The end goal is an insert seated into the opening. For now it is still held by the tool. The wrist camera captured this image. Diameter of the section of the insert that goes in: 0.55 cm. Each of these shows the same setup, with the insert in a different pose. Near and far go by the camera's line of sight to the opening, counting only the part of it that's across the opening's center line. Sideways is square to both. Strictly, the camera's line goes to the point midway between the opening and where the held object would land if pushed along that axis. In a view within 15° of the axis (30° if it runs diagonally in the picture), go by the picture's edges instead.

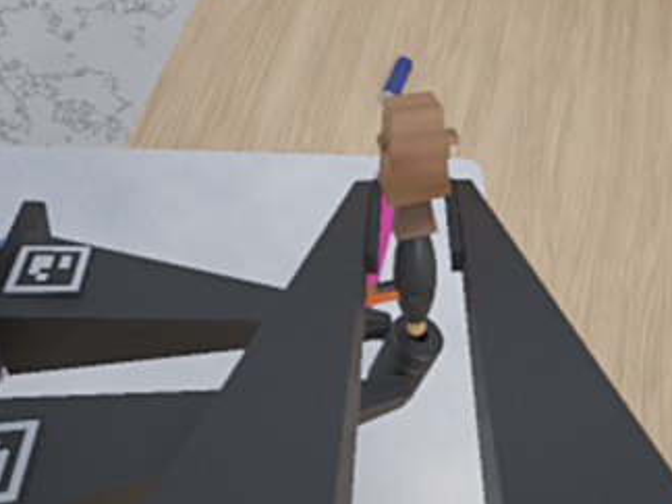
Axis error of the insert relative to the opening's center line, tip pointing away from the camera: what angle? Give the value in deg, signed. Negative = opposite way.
10
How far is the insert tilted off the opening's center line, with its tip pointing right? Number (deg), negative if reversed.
19
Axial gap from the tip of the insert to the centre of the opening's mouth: 0.002 m

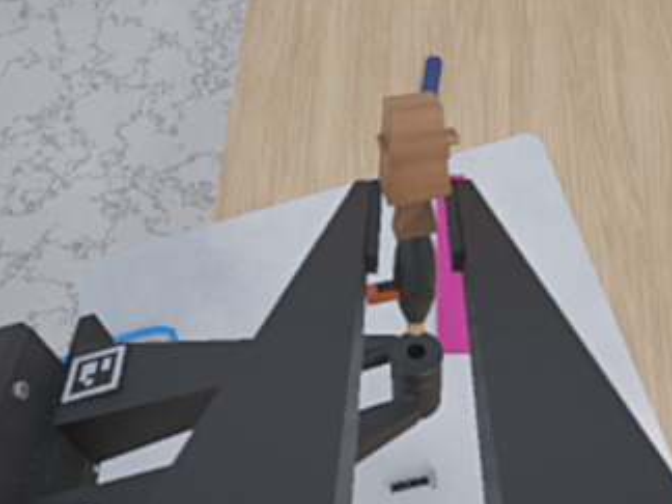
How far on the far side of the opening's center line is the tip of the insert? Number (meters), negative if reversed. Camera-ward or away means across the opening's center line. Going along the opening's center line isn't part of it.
0.000
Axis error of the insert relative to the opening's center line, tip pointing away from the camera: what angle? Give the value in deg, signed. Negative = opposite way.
0
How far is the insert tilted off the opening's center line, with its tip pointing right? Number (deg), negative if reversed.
0
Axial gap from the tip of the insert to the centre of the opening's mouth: 0.011 m

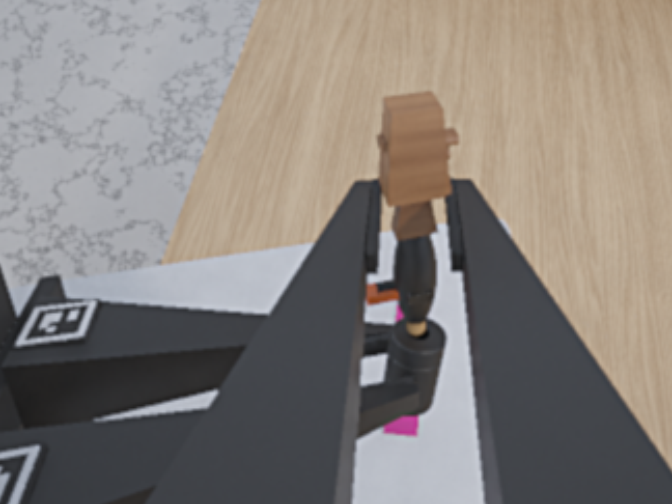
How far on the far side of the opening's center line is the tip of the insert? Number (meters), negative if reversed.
0.001
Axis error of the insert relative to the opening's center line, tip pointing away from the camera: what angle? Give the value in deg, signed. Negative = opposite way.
14
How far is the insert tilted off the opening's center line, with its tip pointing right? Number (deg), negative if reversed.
7
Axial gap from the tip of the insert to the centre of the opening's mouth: 0.001 m

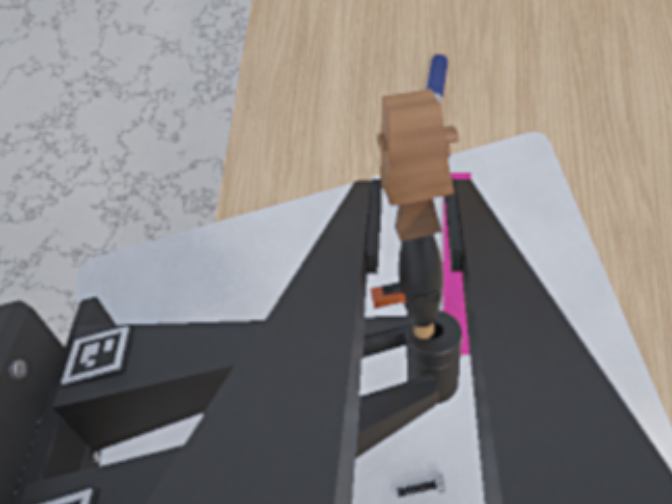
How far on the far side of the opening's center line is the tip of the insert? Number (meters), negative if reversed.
0.000
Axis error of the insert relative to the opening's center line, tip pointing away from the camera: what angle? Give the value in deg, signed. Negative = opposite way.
0
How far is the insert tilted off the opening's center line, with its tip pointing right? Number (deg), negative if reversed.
2
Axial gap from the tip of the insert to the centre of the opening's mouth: 0.000 m

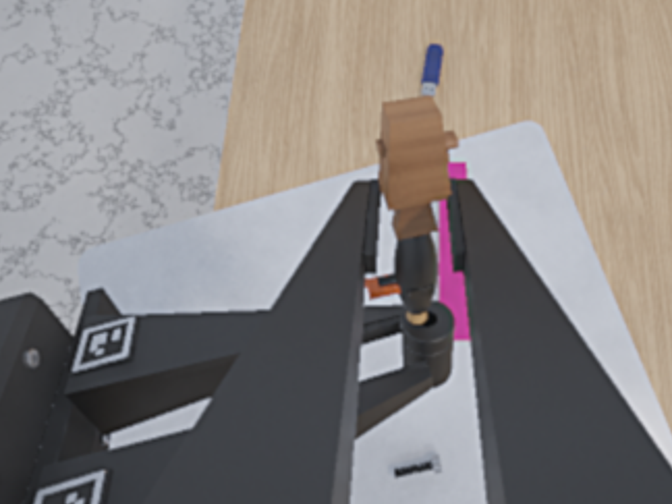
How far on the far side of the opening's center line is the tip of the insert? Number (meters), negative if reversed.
-0.001
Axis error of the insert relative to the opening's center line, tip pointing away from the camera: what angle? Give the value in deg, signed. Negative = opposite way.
5
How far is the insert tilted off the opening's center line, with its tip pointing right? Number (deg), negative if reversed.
0
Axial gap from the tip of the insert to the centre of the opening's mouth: 0.003 m

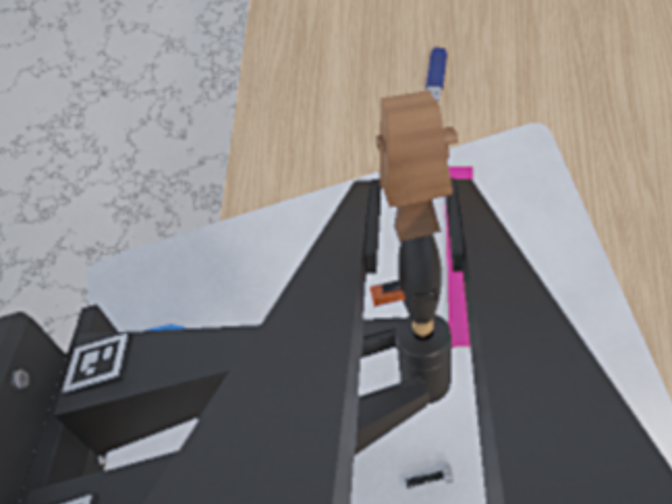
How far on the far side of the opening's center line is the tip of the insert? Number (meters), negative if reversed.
0.000
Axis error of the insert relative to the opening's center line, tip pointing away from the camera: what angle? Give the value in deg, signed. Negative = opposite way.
0
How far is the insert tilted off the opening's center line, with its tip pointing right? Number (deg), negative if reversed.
0
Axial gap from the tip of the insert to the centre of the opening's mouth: 0.002 m

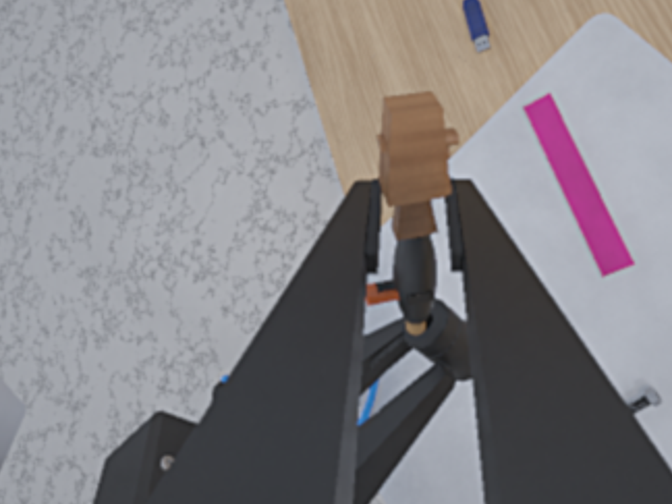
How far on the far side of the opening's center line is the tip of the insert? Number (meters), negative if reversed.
-0.003
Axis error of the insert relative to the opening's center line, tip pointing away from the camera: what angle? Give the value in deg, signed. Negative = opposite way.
20
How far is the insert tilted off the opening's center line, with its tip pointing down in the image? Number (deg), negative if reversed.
29
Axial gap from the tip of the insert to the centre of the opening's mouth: 0.005 m
